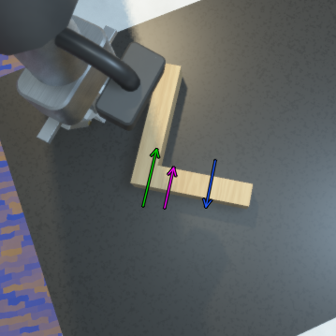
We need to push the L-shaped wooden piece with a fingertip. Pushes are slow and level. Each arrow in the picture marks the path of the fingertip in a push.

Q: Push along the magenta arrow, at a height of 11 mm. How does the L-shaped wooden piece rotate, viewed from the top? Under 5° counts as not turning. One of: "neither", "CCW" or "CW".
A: neither

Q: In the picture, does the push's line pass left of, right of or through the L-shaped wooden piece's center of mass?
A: Through it

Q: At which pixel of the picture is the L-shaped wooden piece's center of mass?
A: (176, 151)

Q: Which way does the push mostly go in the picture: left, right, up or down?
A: up
